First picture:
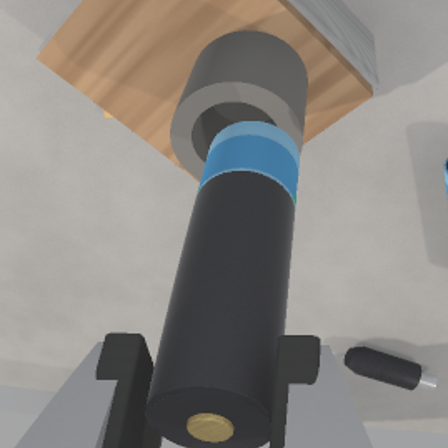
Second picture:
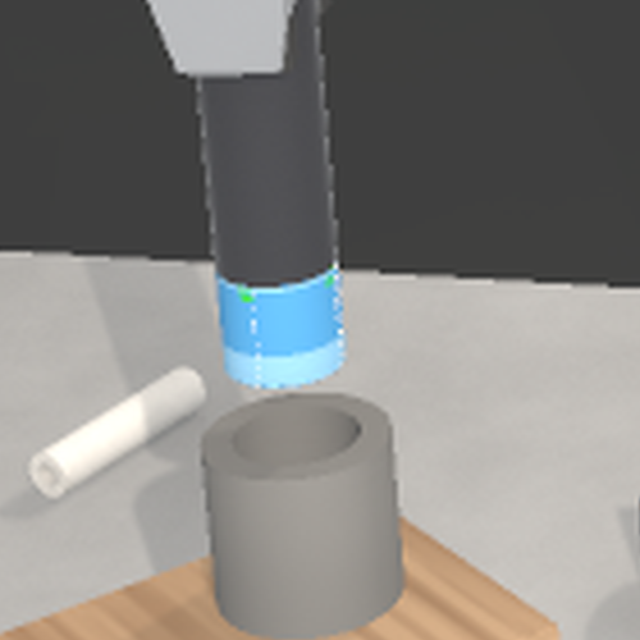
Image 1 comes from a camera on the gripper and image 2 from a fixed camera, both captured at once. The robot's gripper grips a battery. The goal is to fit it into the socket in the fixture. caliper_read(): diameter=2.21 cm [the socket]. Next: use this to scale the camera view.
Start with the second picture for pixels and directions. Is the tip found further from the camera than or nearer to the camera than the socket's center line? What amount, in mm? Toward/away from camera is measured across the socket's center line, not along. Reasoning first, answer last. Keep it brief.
The second picture: tip at (285, 362), socket at (296, 435)
The first picture: tip at (254, 157), socket at (235, 139)
Let g be the gap along the axis, d the offset away from the second picture's camera, and s the offset to the right in the second picture
s ≈ -0.7 mm
In the second picture it looks 12.7 mm out along the axis: 0.89 g + 0.45 d = 12.7
In the first picture it looks 5.1 mm across the axis (right is positive): 0.87 d + 0.49 s = 5.1
Solving: g = 11.1 mm, d = 6.3 mm
So: Further, 6.3 mm
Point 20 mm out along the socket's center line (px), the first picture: (224, 189)
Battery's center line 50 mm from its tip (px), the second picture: (261, 93)
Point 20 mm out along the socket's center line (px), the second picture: (286, 330)
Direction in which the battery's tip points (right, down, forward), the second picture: [0.03, 0.95, 0.32]
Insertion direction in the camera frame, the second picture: [0.04, 0.95, 0.32]
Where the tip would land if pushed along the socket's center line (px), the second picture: (290, 419)
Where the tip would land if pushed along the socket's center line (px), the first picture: (259, 132)
